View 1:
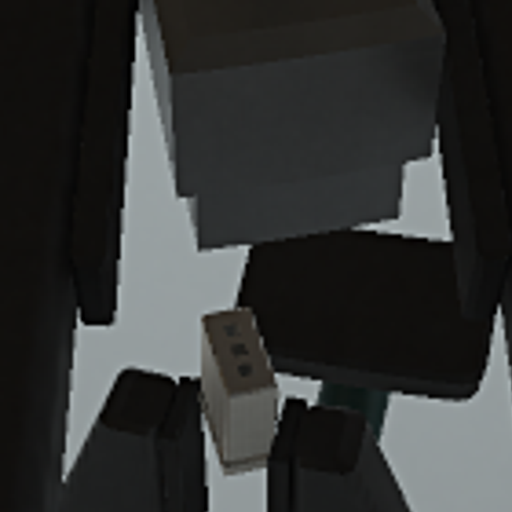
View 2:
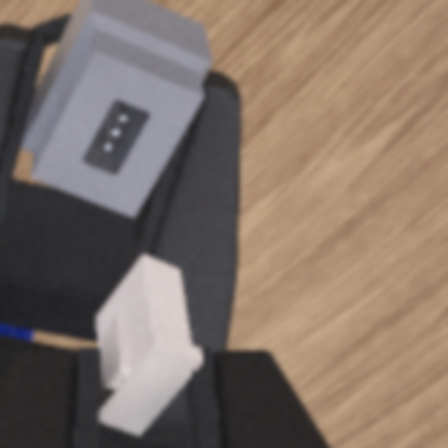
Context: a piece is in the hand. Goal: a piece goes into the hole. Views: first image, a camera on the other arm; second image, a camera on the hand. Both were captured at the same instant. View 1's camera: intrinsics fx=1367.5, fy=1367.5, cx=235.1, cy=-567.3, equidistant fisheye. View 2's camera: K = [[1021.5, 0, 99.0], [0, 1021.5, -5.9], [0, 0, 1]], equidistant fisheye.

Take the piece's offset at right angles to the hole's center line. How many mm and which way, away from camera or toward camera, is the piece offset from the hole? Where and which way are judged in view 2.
3 mm away from the camera.
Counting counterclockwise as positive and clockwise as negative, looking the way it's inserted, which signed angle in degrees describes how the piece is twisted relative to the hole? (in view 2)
-5°
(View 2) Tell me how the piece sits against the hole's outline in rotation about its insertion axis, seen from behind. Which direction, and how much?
Clockwise, 5 degrees
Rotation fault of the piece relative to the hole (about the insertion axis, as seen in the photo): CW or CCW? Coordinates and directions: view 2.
CW
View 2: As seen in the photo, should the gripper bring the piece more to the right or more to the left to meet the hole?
It should bring it more to the left.
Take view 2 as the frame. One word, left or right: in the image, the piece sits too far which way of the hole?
right
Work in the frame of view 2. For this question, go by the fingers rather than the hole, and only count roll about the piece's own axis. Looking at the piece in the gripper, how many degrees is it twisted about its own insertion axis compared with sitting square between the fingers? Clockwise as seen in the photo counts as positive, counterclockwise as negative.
30°
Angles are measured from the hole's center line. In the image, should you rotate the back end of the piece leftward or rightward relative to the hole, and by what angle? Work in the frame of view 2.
Leftward, 2°
